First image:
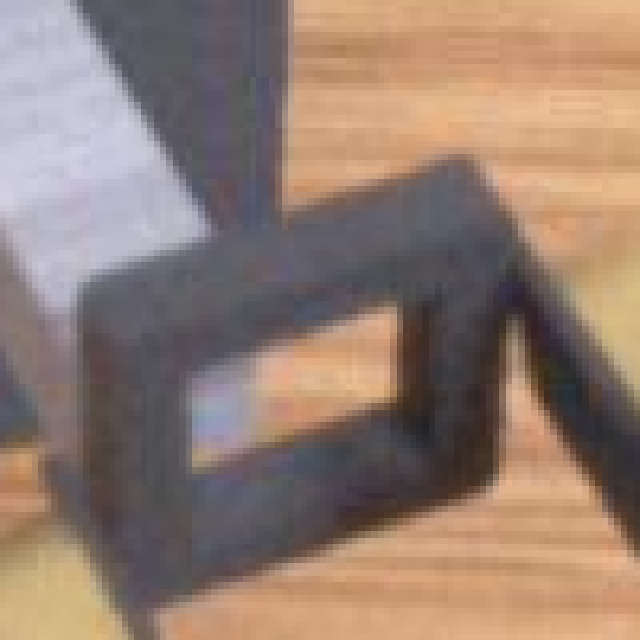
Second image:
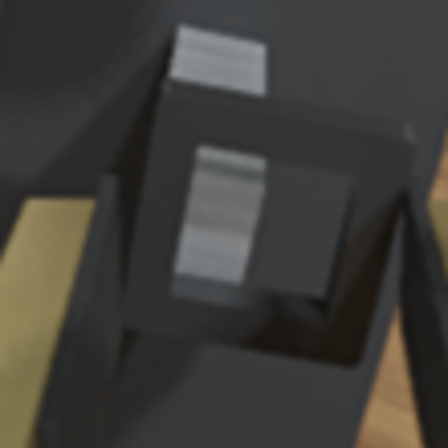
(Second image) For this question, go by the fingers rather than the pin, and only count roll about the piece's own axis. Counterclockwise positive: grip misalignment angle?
-11°

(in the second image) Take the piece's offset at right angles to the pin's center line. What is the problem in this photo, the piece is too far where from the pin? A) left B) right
B

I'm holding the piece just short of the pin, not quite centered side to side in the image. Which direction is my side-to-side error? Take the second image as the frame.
Rightward.

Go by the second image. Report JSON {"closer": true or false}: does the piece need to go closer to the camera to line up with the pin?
{"closer": false}

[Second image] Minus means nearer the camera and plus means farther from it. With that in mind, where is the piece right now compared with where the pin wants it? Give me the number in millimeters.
-1.7 mm

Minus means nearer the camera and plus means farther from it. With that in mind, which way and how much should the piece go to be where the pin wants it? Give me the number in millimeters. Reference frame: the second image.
+1.7 mm
